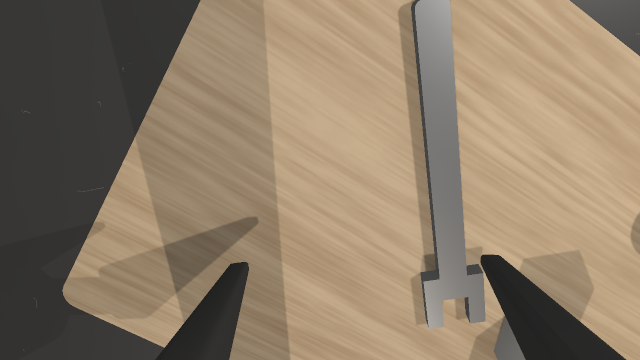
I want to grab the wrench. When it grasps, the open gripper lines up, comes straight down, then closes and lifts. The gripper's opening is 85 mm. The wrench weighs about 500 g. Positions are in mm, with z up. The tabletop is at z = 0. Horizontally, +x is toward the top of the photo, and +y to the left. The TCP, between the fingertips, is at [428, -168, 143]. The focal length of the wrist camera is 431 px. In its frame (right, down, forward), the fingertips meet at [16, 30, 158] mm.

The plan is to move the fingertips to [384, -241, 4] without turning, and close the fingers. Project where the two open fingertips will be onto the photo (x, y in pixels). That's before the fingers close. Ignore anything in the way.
[388, 204] and [510, 200]

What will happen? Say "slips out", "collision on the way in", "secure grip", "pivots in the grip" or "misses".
secure grip

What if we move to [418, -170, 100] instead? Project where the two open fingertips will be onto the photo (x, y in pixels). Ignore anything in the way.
[268, 232] and [450, 226]

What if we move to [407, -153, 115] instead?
[228, 270] and [418, 264]

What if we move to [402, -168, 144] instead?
[252, 323] and [471, 317]

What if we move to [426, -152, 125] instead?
[219, 245] and [426, 238]
